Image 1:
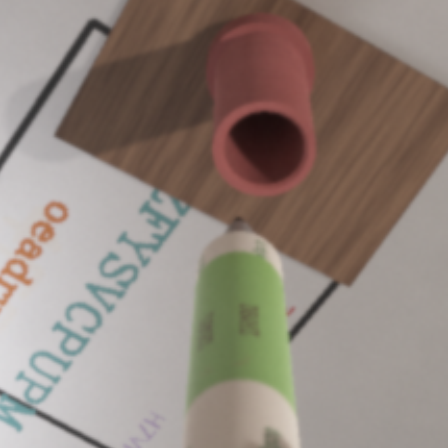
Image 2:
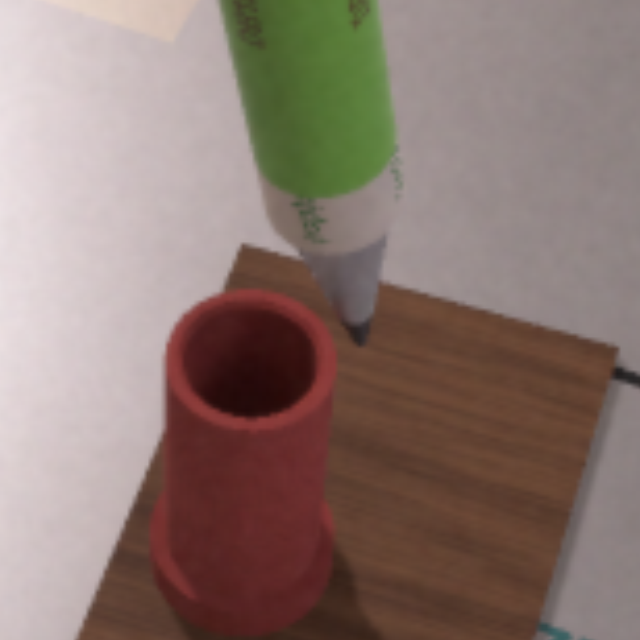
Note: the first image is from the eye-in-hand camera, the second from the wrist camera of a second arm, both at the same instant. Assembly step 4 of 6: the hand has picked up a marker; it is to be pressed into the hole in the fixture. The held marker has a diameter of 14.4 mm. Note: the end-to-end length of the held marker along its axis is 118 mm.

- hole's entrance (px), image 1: (264, 149)
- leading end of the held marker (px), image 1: (238, 220)
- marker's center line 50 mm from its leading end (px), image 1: (239, 322)
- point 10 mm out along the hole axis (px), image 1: (265, 172)
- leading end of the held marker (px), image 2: (360, 341)
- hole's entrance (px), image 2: (250, 358)
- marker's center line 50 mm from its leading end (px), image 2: (309, 62)
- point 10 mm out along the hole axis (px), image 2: (253, 308)
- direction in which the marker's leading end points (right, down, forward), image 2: [0.18, 0.55, 0.81]
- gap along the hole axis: 7 mm
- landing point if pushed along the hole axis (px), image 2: (356, 377)
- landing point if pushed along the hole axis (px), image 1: (238, 202)
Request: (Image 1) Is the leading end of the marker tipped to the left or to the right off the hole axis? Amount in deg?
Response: 0°
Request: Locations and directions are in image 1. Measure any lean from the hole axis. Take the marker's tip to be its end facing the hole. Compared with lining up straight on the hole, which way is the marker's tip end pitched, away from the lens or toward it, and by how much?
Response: Away from the lens, 10°
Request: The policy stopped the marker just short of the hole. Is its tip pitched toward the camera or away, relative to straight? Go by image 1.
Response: Its tip is pitched away from the camera.
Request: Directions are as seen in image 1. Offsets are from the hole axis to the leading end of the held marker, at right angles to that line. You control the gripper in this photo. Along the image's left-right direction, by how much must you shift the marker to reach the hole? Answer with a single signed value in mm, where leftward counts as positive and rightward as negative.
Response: -5 mm
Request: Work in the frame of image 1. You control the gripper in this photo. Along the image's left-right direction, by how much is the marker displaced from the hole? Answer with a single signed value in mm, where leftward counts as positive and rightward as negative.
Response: +5 mm
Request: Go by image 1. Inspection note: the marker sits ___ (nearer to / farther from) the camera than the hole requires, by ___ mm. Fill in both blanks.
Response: Farther from, 11 mm
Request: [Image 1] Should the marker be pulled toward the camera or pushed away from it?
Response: pulled
